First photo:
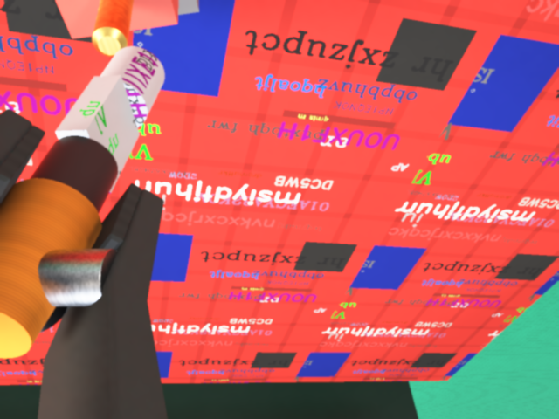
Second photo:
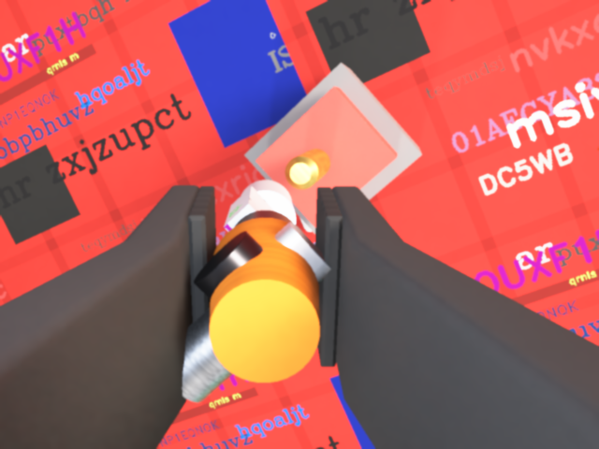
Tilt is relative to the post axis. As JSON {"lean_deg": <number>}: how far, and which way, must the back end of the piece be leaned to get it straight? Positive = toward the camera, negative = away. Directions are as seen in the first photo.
{"lean_deg": -5}
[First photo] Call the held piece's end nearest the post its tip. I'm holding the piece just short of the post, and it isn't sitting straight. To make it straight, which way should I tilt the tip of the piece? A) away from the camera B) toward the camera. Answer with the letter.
B
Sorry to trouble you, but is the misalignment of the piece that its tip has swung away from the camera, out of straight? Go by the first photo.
Yes
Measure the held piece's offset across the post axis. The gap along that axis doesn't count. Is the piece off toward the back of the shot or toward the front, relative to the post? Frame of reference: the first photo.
Toward the front
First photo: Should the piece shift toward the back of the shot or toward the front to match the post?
Toward the back
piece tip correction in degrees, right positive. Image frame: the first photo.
-12
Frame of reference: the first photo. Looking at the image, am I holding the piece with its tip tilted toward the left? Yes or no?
No
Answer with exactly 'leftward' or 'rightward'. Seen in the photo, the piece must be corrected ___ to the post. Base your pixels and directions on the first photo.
leftward
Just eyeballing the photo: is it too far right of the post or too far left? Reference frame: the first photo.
It's too far right.
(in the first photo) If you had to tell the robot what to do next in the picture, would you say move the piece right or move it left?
I'd say move it left.
